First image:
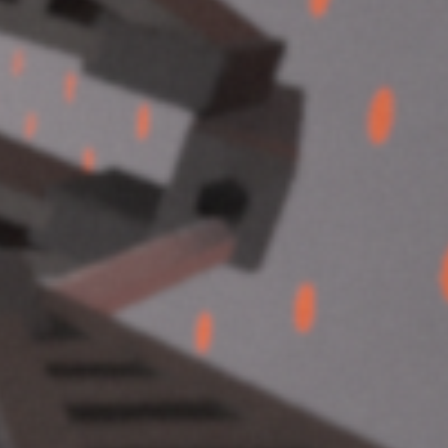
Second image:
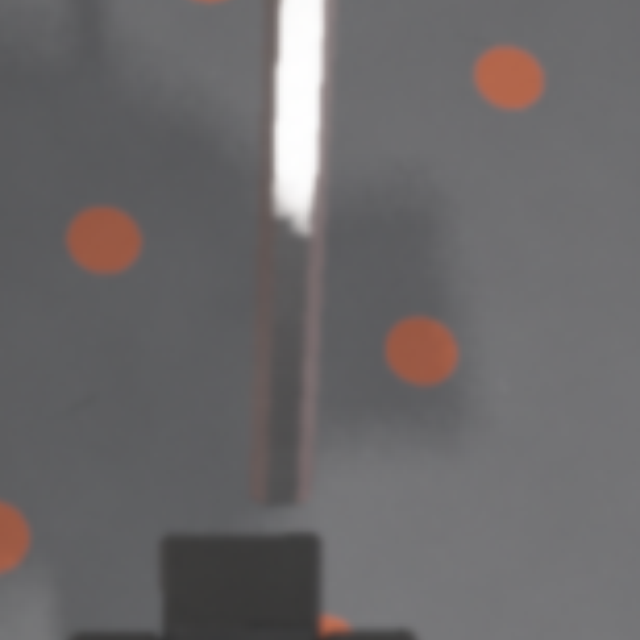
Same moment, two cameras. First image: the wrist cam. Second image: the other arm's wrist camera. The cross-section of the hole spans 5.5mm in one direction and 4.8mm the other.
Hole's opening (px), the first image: (222, 204)
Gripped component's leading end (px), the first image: (214, 241)
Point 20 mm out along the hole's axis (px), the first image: (207, 258)
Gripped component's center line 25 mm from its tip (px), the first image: (96, 292)
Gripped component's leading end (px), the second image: (280, 499)
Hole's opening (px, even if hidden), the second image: (241, 537)
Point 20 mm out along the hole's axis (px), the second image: (240, 265)
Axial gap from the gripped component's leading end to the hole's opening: 0.003 m
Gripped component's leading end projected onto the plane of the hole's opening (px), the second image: (280, 537)
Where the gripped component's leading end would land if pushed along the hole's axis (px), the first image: (216, 234)
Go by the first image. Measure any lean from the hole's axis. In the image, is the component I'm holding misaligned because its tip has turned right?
Yes
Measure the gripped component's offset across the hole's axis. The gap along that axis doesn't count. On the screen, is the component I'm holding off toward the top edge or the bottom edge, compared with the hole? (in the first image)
bottom
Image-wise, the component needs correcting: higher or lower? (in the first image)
Higher
